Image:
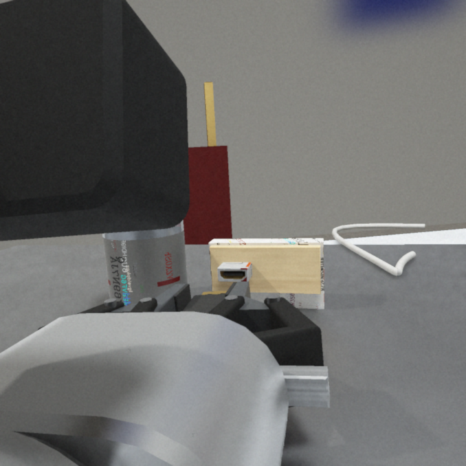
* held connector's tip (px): (218, 295)
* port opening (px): (232, 274)
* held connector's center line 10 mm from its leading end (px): (214, 303)
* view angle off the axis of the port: 22°
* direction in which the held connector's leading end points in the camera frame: [0.17, -0.18, 0.97]
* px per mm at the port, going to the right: 1.8
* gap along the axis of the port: 33 mm
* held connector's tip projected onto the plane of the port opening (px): (233, 275)
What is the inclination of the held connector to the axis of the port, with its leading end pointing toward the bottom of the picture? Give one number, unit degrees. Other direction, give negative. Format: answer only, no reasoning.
0
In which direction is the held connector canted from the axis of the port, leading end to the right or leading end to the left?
left
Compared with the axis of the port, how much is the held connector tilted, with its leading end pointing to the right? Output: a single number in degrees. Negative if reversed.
-4
